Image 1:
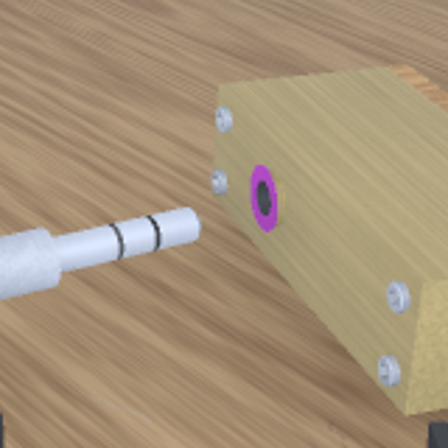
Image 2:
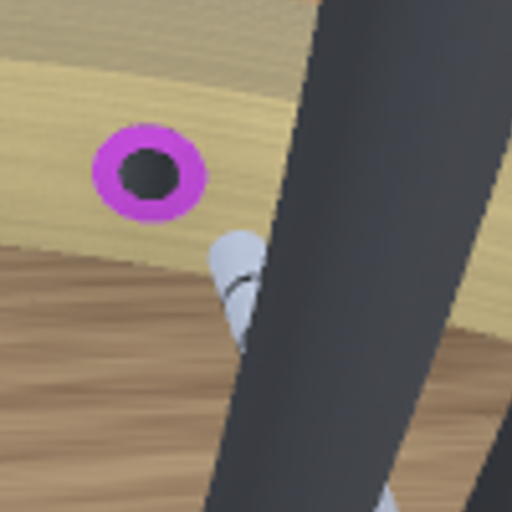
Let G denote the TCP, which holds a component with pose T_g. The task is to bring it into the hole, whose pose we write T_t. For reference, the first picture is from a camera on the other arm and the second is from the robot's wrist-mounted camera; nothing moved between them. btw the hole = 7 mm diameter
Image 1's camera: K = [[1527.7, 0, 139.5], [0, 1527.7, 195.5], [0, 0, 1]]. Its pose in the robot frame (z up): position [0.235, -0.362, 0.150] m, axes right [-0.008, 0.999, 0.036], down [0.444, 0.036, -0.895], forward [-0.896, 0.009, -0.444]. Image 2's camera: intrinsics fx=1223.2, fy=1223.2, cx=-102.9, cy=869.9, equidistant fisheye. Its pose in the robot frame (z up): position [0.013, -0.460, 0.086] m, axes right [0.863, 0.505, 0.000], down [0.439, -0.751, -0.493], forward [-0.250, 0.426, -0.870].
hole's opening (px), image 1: (263, 198)
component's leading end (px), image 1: (194, 223)
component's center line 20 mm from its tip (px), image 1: (97, 245)
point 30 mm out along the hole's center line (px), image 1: (115, 217)
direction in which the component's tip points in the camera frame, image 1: [0.87, -0.19, 0.46]
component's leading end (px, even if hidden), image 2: (236, 252)
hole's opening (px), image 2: (149, 174)
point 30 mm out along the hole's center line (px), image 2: (140, 313)
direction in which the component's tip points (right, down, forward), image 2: [0.00, -0.87, 0.50]
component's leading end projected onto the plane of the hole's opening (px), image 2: (232, 175)
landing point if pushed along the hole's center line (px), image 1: (284, 211)

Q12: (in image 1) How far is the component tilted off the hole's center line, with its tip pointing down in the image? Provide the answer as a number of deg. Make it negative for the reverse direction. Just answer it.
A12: -5

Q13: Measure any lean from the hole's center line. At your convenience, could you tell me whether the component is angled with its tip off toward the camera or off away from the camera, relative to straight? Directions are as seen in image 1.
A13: Away

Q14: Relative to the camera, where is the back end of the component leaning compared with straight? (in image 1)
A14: Toward the camera

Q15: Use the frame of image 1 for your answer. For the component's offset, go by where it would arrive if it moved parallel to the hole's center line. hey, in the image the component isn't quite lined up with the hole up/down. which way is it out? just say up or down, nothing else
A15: down

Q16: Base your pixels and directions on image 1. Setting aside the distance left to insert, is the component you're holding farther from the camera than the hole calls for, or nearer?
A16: Nearer
